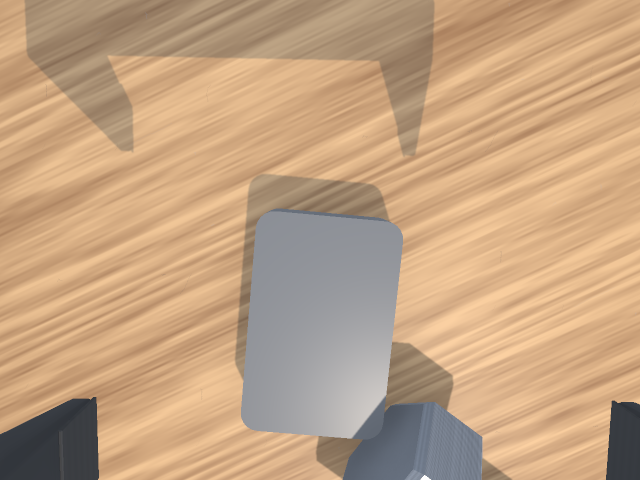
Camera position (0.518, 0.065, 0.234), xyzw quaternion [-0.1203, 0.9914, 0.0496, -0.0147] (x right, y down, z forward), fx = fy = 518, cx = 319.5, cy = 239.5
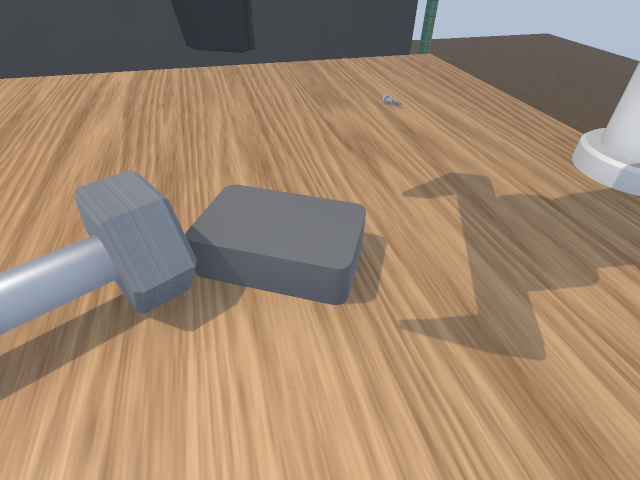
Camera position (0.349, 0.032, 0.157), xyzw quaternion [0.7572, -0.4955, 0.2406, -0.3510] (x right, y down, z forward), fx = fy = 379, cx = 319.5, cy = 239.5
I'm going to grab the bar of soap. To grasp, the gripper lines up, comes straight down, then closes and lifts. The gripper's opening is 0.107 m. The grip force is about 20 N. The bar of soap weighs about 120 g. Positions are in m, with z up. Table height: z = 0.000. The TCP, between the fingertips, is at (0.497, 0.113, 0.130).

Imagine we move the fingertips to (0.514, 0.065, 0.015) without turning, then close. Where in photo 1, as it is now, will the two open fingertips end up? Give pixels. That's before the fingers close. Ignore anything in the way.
(193, 187) and (448, 191)

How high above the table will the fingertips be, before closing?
0.015 m

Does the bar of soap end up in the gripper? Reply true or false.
false

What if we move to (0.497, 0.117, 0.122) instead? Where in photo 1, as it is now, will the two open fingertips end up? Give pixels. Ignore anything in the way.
(110, 436) and (581, 438)

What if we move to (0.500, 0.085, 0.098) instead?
(156, 275) and (556, 279)
